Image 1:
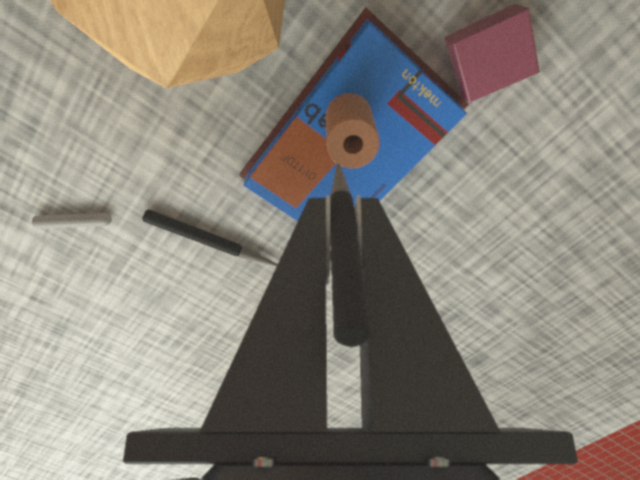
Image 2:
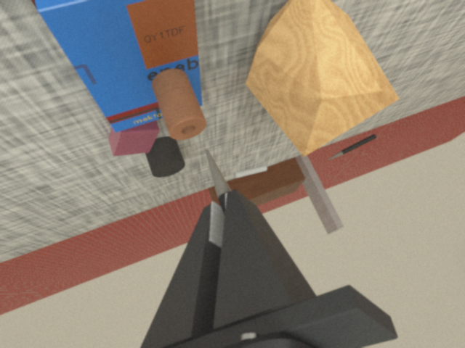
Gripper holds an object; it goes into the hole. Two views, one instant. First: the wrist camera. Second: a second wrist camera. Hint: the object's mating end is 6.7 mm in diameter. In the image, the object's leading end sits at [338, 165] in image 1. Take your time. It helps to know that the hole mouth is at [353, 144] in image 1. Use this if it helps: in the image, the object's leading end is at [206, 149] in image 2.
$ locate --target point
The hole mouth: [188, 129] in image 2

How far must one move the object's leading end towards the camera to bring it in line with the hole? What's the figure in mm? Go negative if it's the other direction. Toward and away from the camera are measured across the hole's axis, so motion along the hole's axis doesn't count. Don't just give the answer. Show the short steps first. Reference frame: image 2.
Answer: Image 2: leading end at [206, 149], hole at [188, 129]
Image 1: leading end at [338, 165], hole at [353, 144]
Let g be the gap along the axis, d the offset away from image 2's camera, and s the offset to the right in image 2
s ≈ 4.4 mm
In image 2 it looks 11.2 mm out along the axis: 0.88 g + 0.48 d - 0.01 s = 11.2
In image 1 it looks 5.7 mm out along the axis: 0.39 g - 0.67 d - 0.63 s = 5.7
Solving: g = 14.9 mm, d = -4.0 mm
Final answer: -4.0
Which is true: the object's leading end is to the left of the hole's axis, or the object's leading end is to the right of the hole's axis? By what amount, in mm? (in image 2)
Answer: Right, 4.4 mm
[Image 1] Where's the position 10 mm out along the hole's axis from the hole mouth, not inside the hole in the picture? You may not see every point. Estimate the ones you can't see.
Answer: [355, 156]
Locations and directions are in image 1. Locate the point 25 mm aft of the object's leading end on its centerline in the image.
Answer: [341, 203]
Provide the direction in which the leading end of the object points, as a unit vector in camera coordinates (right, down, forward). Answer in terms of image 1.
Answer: [0.00, -0.57, 0.82]
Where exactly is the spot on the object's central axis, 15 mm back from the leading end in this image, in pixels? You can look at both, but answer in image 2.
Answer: [218, 178]
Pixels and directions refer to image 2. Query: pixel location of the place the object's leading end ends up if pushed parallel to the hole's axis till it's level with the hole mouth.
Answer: [195, 122]
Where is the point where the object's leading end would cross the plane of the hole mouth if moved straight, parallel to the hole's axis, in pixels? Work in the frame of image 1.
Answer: [336, 147]
